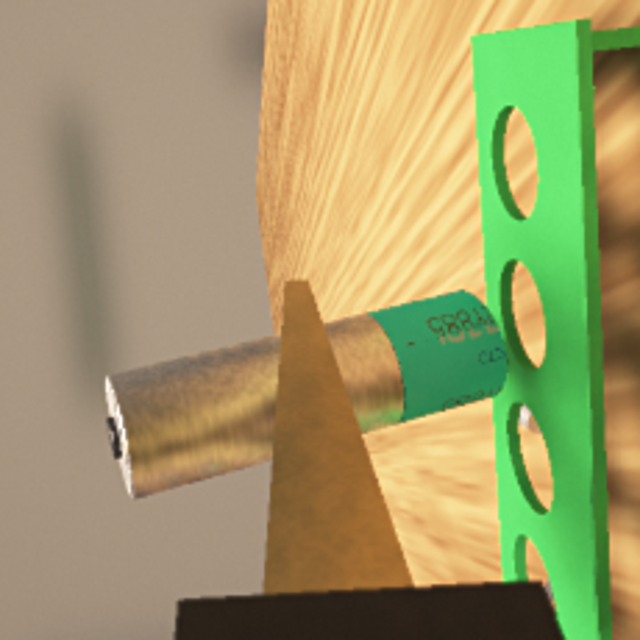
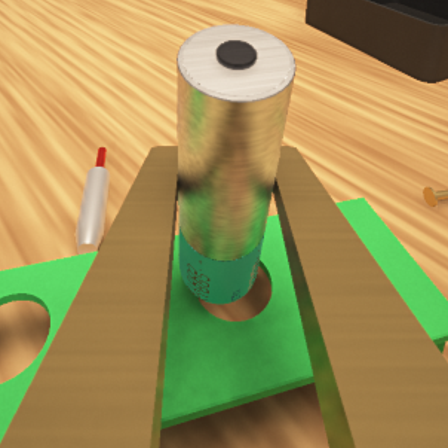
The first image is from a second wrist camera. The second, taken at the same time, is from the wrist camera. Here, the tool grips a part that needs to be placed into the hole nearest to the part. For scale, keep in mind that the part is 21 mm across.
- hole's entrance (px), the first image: (520, 314)
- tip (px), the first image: (475, 342)
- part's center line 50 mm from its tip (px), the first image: (229, 407)
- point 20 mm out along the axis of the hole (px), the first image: (418, 326)
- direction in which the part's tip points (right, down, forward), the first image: [0.95, -0.18, 0.26]
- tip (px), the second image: (218, 260)
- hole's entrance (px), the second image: (233, 281)
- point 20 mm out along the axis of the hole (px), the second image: (235, 225)
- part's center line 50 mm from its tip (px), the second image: (229, 134)
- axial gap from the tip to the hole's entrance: 9.2 mm
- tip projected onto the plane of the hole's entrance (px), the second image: (217, 285)
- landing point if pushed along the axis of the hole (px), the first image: (522, 337)
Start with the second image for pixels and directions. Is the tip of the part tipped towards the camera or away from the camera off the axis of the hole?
away
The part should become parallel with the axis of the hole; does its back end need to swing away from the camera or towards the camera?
away
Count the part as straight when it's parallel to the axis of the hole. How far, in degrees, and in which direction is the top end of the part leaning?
2° to the right
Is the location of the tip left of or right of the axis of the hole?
left
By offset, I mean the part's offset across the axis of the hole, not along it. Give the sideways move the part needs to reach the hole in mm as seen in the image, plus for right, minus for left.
+4.1 mm
